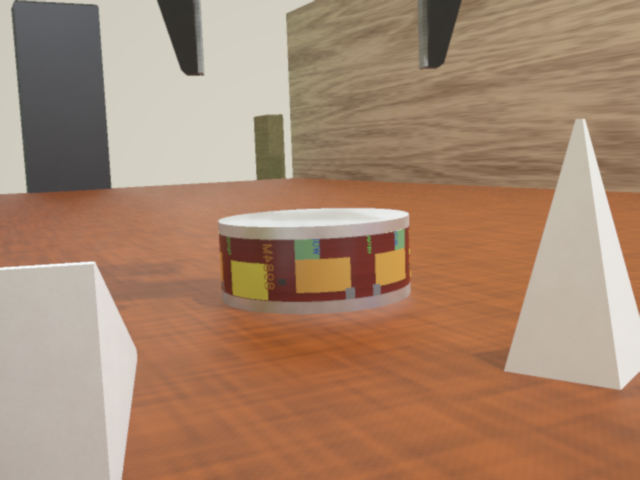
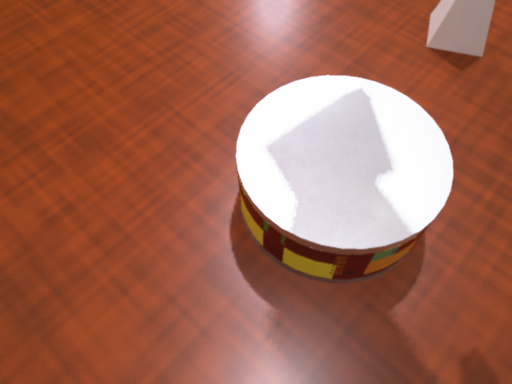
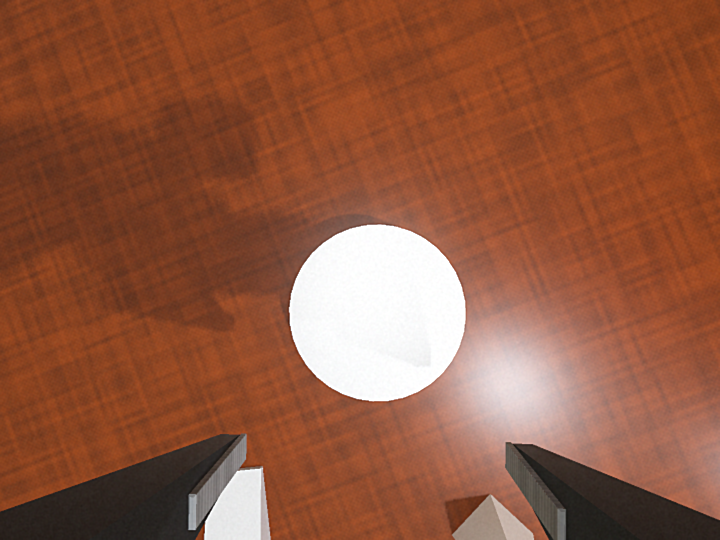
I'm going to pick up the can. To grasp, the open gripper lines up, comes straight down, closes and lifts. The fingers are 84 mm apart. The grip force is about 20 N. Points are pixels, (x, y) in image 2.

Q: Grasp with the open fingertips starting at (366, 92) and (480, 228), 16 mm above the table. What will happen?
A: It slips out as the fingers close.
